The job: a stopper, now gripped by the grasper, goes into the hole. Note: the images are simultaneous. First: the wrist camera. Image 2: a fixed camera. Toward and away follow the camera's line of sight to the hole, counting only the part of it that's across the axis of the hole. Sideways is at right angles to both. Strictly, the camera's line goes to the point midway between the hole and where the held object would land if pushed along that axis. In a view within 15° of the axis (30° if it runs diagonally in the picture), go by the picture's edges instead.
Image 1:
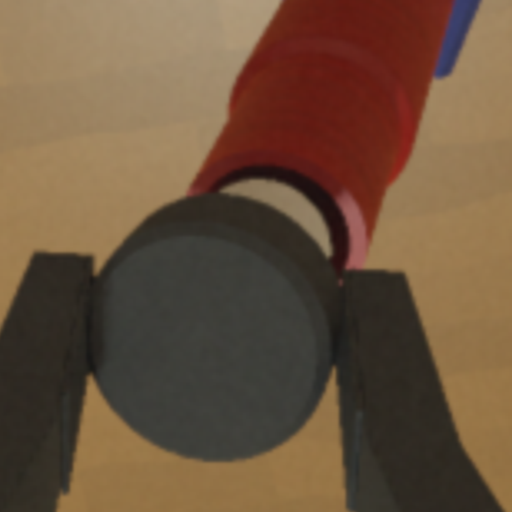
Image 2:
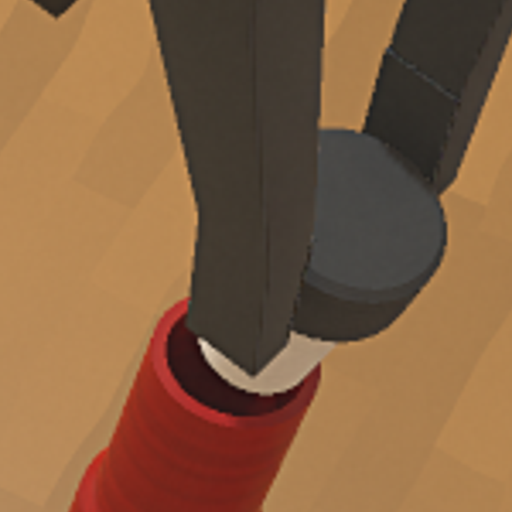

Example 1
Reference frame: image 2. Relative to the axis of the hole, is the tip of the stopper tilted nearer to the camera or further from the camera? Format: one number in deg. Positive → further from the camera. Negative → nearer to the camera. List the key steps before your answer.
Tip at (256,340)
20 mm back along its center line: (330,242)
If it were straight, that would be at (308,222)
The difference has a component of 8.5 px nearer to the camera
At about 7.24 px/mm, that's 8.5 / 7.24 = 1.2 mm
Its back end leans asin(1.2 / 20) = 3° that way, so its tip points further from the camera
Final answer: 3
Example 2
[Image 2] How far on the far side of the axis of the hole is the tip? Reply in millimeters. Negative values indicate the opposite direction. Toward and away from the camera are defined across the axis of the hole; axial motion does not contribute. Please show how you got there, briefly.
Image 2: tip at (256,340), hole at (236,358)
Image 1: tip at (262,245), hole at (271,236)
Let g be the gap along the axis, d the offset away from image 2's camera, and s the offset to the right in image 2
s ≈ 1.2 mm
In image 2 it looks 2.6 mm out along the axis: 0.65 g + 0.76 d = 2.6
In image 1 it looks -0.5 mm across the axis (right is positive): -0.79 d - 0.62 s = -0.5
Solving: g = 4.4 mm, d = -0.3 mm
Final answer: -0.3
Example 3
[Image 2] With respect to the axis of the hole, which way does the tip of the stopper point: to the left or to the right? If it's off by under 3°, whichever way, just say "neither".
left
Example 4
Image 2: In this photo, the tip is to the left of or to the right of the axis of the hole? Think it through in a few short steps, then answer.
Tip at (256,340), hole at (236,358)
Gap along the axis ≈ 4.4 mm
Pushed straight in, it lands at (245,364)
Its miss has a component of 11.0 px to the right
Scale that way ≈ 9.03 px/mm
Offset = 11.0 / 9.03 = 1.2 mm
Final answer: right
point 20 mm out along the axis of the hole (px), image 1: (227,339)
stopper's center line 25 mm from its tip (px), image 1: (205,341)
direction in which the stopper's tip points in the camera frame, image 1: [0.26, -0.18, 0.95]
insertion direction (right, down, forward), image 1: [0.27, -0.34, 0.90]
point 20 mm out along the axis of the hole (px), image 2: (286,242)
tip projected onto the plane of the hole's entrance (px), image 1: (271,225)
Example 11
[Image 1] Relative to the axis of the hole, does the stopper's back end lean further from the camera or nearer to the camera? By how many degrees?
nearer, 9°
